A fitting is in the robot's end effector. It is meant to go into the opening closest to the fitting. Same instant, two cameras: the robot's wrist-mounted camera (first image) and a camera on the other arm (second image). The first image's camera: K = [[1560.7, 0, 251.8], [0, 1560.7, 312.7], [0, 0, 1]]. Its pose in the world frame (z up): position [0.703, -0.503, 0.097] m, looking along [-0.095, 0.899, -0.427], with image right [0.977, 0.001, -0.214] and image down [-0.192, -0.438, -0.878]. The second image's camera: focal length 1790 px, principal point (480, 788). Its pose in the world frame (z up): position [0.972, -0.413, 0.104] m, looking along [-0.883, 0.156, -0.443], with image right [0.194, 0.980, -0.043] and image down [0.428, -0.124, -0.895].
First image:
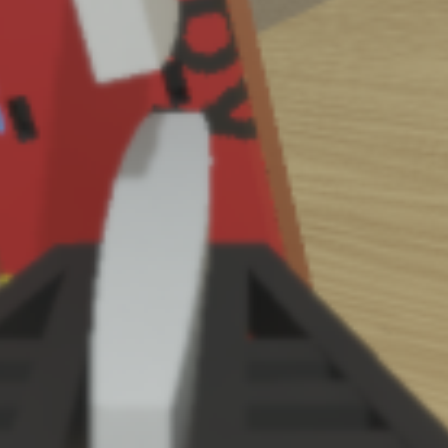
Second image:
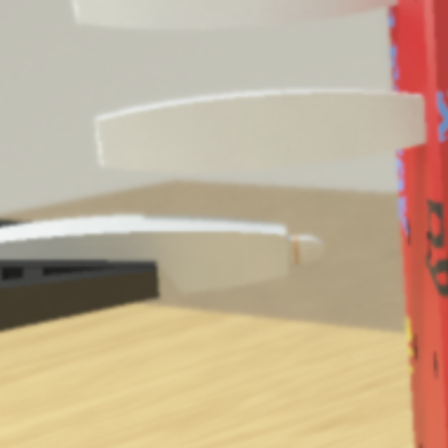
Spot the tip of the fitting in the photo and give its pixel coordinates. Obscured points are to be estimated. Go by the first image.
(180, 131)
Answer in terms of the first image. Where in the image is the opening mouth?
(175, 83)
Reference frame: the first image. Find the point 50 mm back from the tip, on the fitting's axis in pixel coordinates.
(137, 423)
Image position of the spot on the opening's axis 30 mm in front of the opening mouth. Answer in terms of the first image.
(183, 203)
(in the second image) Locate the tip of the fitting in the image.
(323, 248)
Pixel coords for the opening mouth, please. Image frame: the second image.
(429, 245)
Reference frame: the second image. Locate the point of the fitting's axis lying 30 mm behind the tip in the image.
(125, 256)
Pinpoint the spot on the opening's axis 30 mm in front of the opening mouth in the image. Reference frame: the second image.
(238, 262)
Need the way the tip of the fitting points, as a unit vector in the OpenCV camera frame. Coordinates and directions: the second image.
[0.98, -0.10, 0.18]
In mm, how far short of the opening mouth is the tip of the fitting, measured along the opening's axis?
17 mm
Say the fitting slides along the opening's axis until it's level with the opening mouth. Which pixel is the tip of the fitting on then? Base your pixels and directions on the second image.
(429, 239)
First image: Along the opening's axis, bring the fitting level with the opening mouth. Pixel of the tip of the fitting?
(176, 71)
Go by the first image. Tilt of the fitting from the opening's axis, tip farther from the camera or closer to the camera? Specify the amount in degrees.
Farther, 1 deg
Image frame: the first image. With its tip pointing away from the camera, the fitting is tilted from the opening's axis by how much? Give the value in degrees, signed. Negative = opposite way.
1
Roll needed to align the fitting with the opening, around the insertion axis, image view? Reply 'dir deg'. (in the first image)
ccw 15
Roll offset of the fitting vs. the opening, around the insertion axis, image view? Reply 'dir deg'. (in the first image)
cw 15
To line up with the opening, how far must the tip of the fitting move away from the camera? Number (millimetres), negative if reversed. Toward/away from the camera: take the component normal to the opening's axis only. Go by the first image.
1
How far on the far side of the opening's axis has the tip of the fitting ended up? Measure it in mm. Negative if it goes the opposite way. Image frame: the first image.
-1
